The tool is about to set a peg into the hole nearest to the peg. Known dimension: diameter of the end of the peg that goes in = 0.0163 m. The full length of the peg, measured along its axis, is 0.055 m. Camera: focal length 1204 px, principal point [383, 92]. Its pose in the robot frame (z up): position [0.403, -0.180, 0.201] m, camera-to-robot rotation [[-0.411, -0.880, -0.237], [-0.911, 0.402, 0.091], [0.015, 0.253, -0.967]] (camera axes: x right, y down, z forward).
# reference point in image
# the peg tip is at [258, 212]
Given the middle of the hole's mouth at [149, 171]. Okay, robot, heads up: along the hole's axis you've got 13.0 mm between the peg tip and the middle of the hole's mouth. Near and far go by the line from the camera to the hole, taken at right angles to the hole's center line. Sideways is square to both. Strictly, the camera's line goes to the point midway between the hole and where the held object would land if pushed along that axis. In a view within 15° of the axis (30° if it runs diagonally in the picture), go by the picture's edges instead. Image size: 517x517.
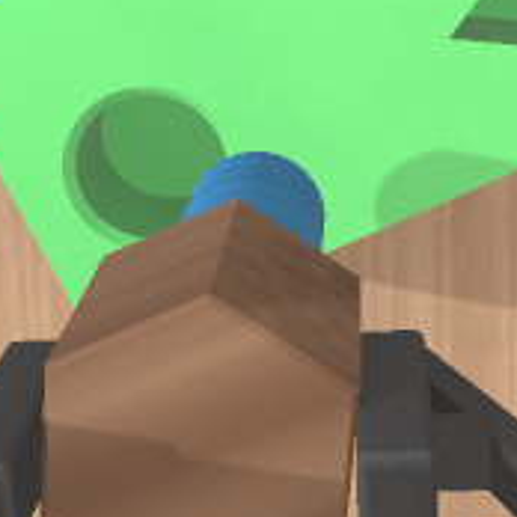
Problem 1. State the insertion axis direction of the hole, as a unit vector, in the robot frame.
[0.00, 0.00, -1.00]

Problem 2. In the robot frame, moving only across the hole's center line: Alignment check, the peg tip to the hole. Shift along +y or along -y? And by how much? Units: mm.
+y, 13.5 mm

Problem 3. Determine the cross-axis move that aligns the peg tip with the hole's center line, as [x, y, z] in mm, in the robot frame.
[7.2, 13.5, 0.0]

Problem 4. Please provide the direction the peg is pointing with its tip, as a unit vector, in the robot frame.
[0.00, 0.00, -1.00]
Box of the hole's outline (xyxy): [73, 97, 226, 242]
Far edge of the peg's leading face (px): [238, 261]
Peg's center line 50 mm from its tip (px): [205, 427]
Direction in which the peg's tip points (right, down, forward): [-0.02, -0.25, 0.97]
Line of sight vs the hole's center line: 21°
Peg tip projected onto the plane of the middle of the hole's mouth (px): [266, 177]
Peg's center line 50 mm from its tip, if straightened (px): [205, 427]
